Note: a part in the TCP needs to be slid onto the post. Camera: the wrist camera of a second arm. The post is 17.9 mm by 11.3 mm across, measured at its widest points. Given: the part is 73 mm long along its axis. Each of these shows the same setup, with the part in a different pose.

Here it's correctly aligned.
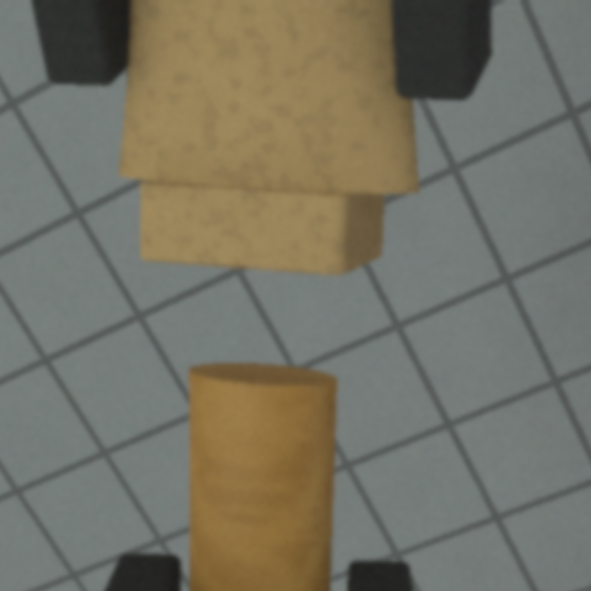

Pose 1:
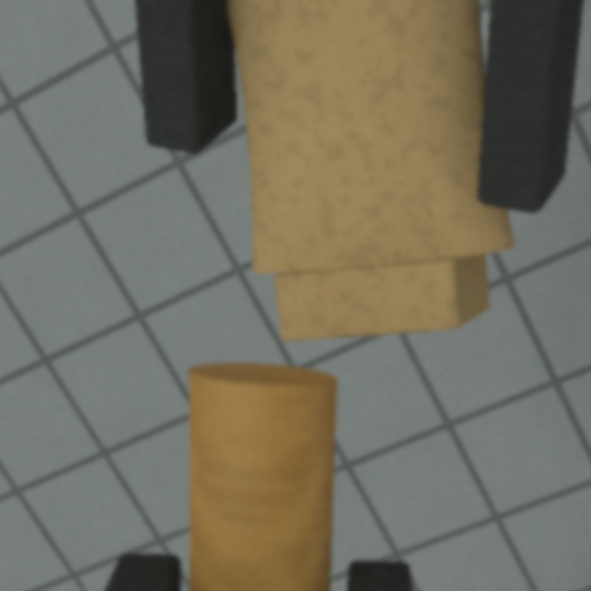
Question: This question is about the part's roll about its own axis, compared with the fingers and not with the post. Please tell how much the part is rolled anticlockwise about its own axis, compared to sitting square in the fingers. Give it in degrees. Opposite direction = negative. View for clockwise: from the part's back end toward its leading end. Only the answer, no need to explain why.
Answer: +1.6
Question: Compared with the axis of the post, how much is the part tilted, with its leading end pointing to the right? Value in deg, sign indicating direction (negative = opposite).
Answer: +8.7
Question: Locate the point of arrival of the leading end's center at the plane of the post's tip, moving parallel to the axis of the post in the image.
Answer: [387, 343]
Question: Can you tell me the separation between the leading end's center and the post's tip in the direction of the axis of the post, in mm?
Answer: 2.4 mm

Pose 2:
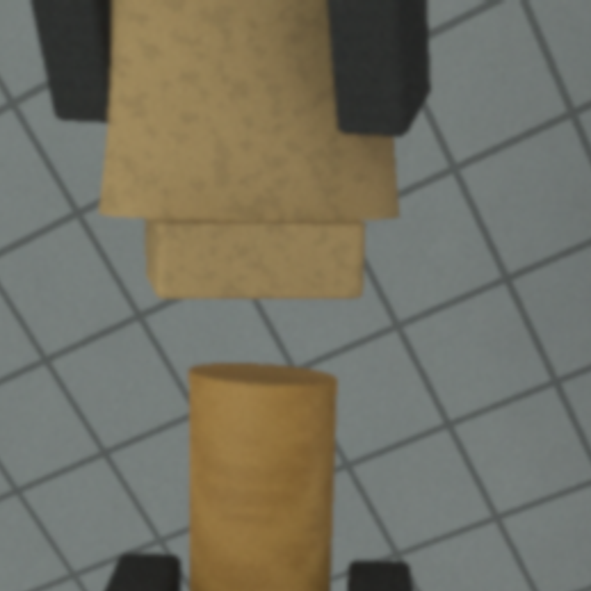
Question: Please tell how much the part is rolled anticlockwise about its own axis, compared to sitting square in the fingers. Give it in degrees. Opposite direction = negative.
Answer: +28.2
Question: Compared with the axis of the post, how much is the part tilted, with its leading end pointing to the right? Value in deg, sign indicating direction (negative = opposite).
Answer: 0.0
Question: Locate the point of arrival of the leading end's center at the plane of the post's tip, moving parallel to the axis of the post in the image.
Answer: [250, 363]
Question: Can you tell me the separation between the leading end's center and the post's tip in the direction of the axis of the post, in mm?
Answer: 9.1 mm

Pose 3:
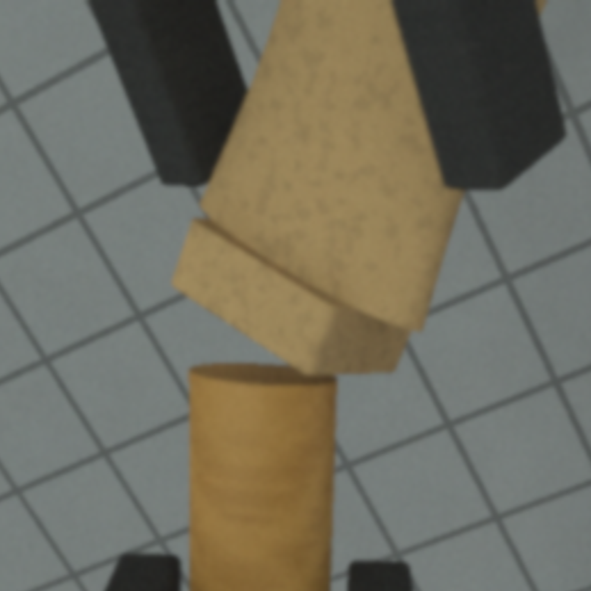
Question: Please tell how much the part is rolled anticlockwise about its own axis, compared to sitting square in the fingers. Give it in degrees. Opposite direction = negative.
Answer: +5.7
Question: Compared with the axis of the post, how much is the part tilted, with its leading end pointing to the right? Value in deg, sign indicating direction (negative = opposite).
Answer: -18.3
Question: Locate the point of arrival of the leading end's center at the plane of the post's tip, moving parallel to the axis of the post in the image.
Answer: [282, 368]
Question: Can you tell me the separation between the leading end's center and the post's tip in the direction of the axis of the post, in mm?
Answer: 4.7 mm

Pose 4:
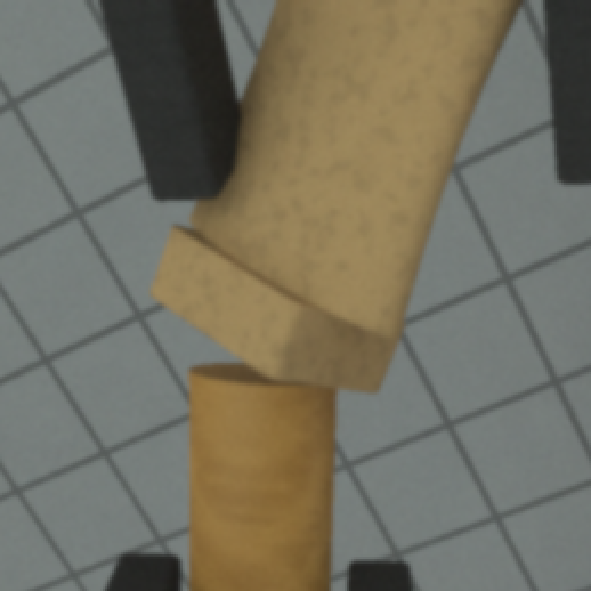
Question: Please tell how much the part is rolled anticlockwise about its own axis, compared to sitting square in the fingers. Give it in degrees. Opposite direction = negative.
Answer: -30.4
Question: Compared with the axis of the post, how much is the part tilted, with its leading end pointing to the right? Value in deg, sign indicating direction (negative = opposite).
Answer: -19.1
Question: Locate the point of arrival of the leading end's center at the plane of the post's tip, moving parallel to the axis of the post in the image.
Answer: [261, 385]
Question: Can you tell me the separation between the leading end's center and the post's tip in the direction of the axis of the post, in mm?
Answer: 4.6 mm

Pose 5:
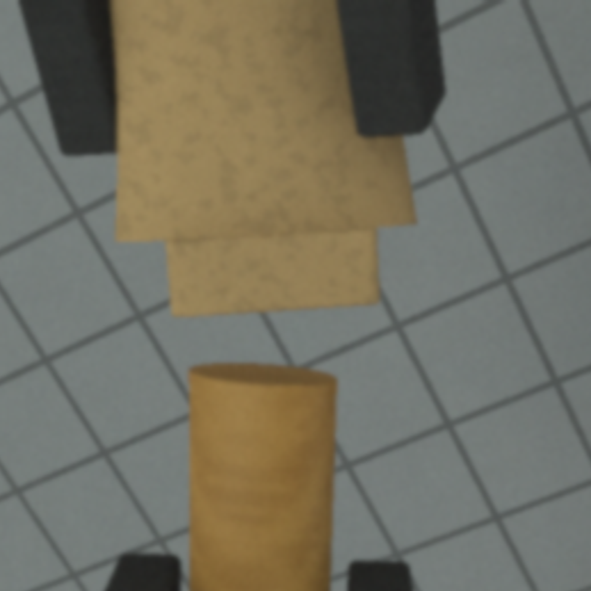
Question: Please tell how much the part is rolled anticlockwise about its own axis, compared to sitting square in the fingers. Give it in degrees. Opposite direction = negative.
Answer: +22.9
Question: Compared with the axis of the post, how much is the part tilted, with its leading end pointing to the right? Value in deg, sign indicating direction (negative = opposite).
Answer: +4.7
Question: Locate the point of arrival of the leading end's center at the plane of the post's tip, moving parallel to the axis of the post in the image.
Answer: [271, 365]
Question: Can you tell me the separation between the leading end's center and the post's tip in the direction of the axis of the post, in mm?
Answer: 7.3 mm

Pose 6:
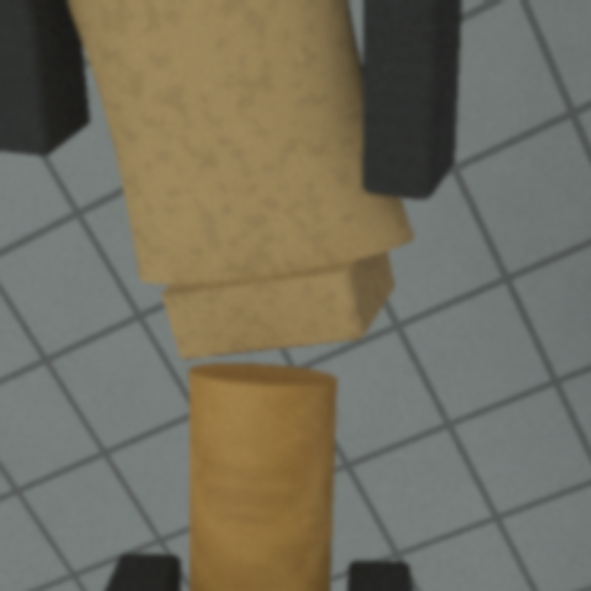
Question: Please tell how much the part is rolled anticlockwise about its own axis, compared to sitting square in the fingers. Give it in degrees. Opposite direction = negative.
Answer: +2.2
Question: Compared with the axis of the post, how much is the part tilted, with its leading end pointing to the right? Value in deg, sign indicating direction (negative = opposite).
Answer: +14.9
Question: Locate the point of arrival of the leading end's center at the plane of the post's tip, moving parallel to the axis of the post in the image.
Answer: [288, 356]
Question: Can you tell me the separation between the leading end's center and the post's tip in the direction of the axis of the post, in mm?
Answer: 4.2 mm

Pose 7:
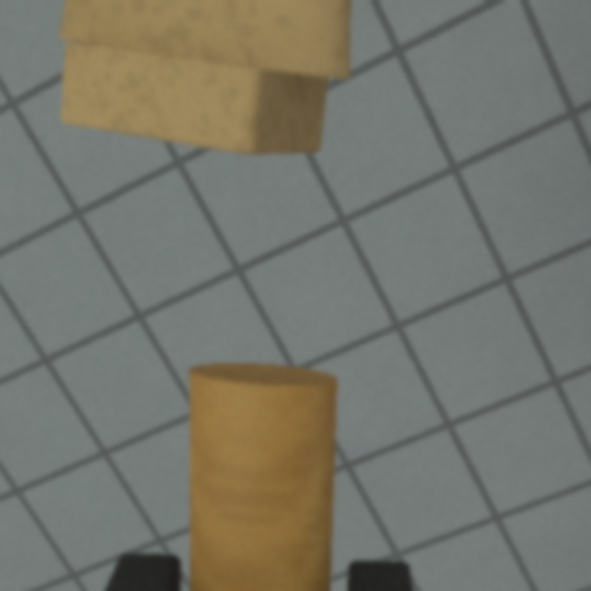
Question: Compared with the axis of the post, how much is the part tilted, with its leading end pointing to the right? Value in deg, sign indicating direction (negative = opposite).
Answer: -5.2
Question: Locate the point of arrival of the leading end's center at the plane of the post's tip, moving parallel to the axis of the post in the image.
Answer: [192, 377]
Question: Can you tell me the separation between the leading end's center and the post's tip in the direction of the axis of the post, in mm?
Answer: 26.4 mm
